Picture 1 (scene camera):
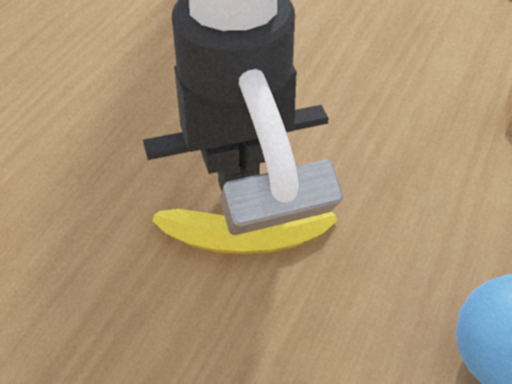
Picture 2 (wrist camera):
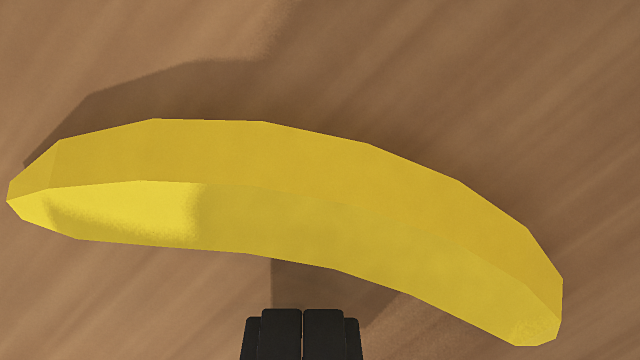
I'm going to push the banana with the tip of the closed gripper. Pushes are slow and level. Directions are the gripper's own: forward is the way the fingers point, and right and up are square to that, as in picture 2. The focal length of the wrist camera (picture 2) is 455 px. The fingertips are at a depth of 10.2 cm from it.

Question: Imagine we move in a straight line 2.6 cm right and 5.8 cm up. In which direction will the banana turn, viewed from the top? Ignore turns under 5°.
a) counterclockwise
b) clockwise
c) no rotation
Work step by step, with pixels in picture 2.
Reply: The push goes from (301, 352) to (464, 106).
In picture 2, it goes mostly up.
The center of mass is at (333, 224).
The push's line passes right of the center of mass.
Pushing up, right of the center of mass, turns it counterclockwise.
Answer: a
